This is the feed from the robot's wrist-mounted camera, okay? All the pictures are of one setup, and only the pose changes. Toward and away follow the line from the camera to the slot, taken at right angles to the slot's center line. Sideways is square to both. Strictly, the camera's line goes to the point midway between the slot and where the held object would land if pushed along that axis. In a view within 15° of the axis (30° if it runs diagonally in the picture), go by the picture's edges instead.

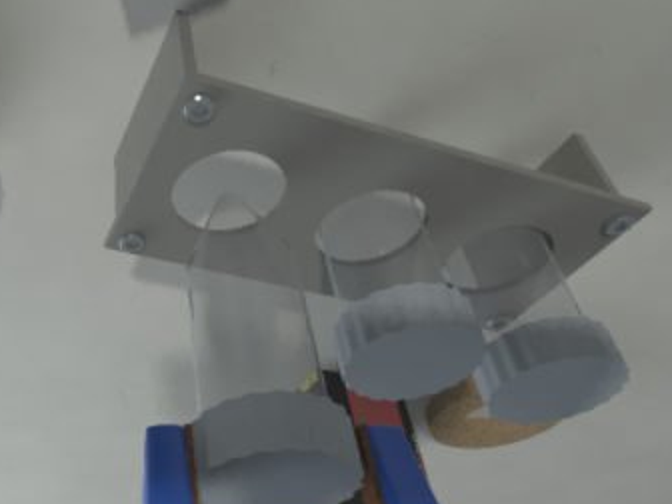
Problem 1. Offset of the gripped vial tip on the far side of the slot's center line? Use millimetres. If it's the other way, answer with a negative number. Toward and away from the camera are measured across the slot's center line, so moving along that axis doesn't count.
0
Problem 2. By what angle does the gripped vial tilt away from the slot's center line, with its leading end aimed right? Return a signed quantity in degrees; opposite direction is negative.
0
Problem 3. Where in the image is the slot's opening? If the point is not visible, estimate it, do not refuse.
[228, 196]
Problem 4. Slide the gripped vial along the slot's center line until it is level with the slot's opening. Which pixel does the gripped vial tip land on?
[228, 196]
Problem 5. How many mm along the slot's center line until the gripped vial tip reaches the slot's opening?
1 mm

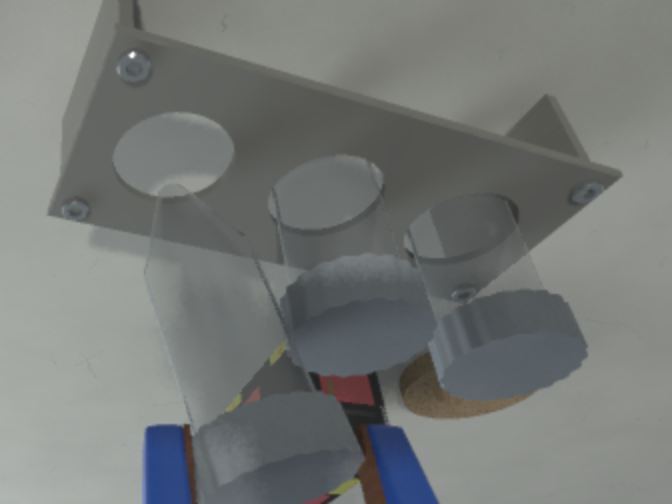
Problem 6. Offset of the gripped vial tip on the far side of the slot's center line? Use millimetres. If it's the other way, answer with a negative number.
7
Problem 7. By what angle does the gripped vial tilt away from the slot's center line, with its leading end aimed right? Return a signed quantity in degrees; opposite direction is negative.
-12
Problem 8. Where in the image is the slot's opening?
[173, 161]
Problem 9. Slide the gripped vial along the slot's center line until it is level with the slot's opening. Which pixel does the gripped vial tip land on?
[169, 183]
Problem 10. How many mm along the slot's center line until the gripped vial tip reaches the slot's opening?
3 mm

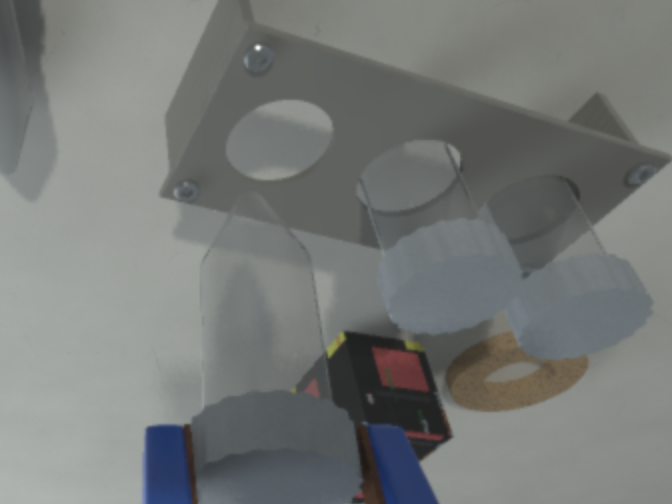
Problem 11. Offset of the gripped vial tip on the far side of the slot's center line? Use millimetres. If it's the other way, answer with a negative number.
-4
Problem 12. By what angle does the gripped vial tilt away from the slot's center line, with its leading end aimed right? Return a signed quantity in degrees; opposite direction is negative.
4
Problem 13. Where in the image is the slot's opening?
[279, 145]
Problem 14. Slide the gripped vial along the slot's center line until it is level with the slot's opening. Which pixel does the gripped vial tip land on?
[238, 142]
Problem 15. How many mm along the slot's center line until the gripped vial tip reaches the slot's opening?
21 mm

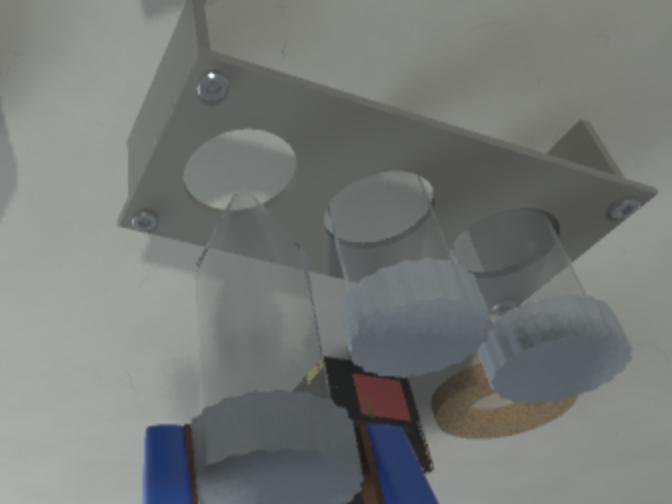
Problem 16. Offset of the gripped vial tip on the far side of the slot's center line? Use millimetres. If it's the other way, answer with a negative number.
1
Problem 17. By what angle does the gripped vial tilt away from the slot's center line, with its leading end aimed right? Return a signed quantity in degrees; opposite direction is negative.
2
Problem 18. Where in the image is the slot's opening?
[239, 175]
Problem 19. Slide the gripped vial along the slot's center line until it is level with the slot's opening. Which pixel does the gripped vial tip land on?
[239, 177]
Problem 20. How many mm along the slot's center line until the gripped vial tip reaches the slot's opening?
8 mm

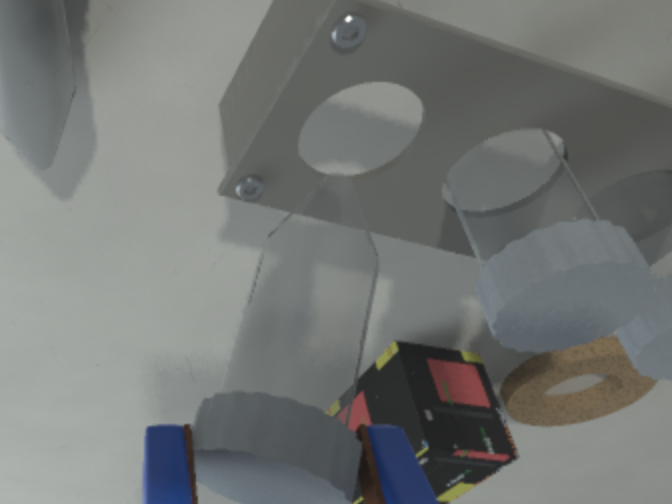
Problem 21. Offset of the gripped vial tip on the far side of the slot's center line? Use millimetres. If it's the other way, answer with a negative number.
3
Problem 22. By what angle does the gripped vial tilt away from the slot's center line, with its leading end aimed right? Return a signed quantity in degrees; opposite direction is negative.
21
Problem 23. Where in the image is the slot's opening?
[360, 135]
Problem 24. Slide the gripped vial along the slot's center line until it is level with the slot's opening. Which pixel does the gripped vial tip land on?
[331, 158]
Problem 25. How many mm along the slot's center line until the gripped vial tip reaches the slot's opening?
8 mm

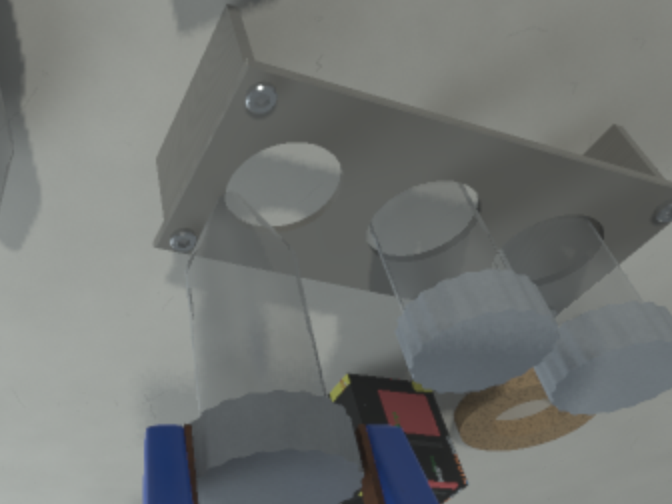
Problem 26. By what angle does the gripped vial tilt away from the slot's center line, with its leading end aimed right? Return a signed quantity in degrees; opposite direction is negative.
2
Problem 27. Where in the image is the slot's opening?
[283, 190]
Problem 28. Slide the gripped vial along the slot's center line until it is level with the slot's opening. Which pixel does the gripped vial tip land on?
[229, 200]
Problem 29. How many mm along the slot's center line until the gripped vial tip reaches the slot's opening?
0 mm

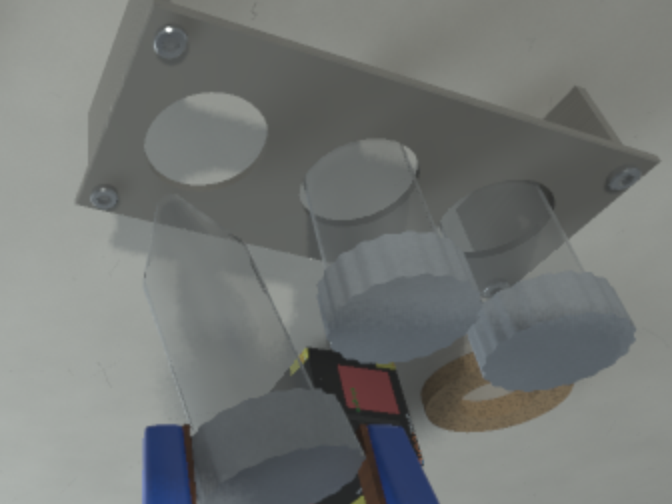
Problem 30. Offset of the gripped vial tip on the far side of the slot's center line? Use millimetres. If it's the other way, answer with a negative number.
12
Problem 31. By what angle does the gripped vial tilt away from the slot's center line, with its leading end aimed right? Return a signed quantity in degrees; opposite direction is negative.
-12
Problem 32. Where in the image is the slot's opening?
[206, 145]
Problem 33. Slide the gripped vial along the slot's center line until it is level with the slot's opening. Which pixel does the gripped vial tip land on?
[168, 193]
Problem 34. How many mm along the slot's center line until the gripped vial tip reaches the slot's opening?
3 mm

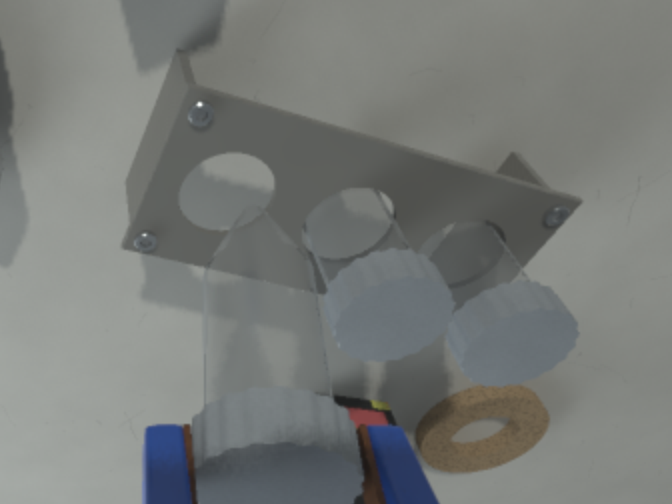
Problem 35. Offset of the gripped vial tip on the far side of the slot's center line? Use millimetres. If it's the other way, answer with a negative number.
-12
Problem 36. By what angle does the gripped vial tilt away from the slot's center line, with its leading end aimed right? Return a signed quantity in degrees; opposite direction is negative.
8
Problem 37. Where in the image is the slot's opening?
[227, 196]
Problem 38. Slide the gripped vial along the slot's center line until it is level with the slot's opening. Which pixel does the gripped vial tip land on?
[233, 154]
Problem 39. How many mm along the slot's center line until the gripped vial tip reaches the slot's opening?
27 mm
